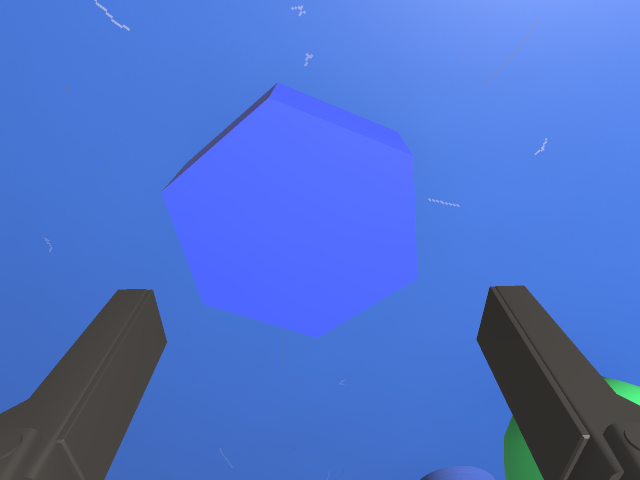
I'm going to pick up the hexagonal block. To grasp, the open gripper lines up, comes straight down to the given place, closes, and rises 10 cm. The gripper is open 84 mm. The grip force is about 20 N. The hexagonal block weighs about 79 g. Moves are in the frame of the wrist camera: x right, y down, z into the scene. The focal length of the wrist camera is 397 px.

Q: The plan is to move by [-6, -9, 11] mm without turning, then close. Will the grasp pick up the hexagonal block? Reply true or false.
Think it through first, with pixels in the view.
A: Open fingertips: [155, 276] and [446, 274]
Their height above the table: 26 mm
Way in: clear.
Between the pads: nothing. They close 3 mm short of it.
Answer: false
